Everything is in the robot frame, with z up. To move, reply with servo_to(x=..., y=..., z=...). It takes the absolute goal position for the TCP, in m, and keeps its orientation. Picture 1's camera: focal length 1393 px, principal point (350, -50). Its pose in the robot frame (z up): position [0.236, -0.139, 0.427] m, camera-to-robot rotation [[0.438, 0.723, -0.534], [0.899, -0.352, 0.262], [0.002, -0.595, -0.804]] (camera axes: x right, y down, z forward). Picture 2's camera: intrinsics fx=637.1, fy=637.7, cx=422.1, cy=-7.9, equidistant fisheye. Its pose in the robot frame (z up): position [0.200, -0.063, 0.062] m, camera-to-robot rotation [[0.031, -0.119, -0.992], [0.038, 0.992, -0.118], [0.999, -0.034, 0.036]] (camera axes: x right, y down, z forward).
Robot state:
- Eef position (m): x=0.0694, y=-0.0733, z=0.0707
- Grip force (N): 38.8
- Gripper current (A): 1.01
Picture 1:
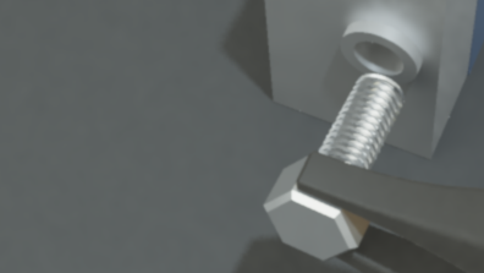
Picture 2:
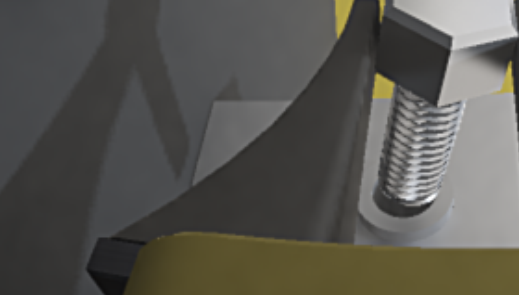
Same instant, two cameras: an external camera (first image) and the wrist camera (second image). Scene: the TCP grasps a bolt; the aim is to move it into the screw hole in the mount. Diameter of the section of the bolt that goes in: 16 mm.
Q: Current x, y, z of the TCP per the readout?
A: x=0.0694, y=-0.0733, z=0.0707
